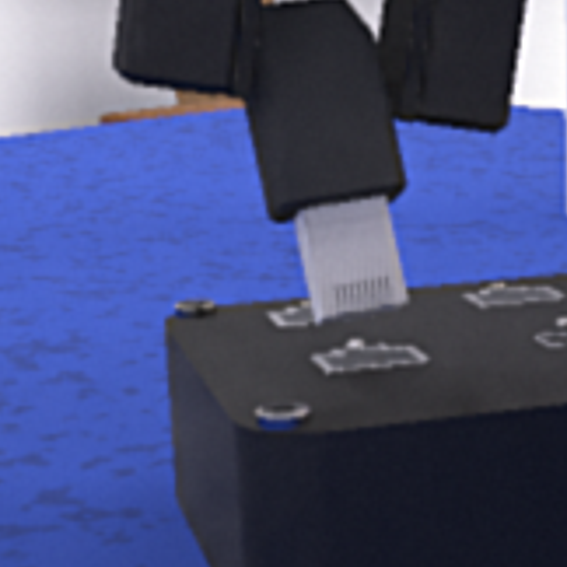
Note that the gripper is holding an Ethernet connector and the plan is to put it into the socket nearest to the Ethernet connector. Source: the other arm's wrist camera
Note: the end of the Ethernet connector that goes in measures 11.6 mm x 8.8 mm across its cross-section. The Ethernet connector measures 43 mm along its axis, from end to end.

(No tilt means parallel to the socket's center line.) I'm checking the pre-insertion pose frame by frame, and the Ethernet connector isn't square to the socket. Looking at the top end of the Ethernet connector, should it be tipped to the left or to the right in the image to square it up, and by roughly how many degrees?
To the right, about 9.6°

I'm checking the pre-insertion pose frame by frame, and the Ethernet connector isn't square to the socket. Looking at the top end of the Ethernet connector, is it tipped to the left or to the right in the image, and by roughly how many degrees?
To the left, about 9.6°

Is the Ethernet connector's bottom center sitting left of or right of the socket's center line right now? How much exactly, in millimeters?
0.8 mm left

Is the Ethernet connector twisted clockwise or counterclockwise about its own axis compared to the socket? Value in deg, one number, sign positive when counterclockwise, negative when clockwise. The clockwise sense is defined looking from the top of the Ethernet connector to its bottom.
0.0

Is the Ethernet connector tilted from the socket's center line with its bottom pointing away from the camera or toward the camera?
Toward
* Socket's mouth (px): (370, 358)
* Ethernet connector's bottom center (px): (362, 313)
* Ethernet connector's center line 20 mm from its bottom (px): (331, 171)
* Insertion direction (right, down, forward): [0.02, 0.98, 0.21]
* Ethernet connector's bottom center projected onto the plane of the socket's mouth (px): (364, 360)
